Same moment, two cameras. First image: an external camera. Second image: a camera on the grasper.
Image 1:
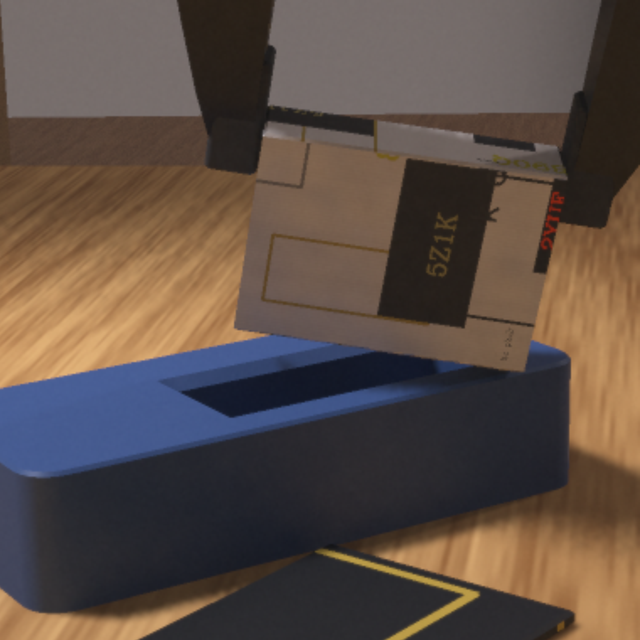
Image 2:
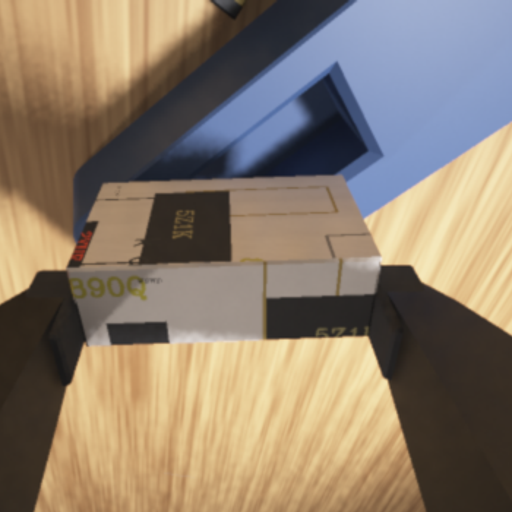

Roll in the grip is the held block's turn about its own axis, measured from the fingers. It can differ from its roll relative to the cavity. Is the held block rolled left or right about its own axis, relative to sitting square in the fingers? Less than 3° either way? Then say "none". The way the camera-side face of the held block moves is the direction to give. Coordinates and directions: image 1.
none
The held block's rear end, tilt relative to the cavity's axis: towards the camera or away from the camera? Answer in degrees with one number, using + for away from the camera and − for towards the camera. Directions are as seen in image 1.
-8
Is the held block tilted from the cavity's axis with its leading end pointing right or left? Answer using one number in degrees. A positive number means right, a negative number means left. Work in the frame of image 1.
-10
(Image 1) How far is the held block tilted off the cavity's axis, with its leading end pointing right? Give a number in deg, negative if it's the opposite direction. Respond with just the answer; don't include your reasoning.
-10
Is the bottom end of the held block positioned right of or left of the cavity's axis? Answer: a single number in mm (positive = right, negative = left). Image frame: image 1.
+6
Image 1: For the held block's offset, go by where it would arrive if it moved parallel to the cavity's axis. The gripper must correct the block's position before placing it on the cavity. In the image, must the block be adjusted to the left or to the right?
To the left
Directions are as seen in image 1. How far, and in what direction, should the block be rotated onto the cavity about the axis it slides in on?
34 degrees counterclockwise
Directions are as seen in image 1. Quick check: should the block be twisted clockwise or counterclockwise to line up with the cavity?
counterclockwise
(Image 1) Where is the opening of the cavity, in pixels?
[339, 368]
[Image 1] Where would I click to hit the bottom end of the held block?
[377, 333]
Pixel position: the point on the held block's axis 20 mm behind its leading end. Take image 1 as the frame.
[398, 221]
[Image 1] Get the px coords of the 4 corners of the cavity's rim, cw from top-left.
[172, 381], [432, 328], [505, 354], [235, 412]
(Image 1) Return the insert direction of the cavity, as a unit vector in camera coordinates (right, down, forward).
[0.05, 0.95, 0.30]
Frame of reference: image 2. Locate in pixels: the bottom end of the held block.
[224, 213]
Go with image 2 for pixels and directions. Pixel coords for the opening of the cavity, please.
[247, 195]
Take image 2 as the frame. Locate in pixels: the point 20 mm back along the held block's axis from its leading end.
[225, 262]
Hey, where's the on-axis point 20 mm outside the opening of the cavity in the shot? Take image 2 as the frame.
[270, 250]
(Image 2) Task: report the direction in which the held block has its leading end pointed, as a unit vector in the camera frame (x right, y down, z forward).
[-0.02, -0.63, 0.78]
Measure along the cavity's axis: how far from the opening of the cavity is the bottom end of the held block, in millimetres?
6 mm
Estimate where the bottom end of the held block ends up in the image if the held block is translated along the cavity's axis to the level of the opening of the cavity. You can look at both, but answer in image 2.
[219, 198]
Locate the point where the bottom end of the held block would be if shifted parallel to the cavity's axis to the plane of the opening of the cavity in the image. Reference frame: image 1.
[377, 367]
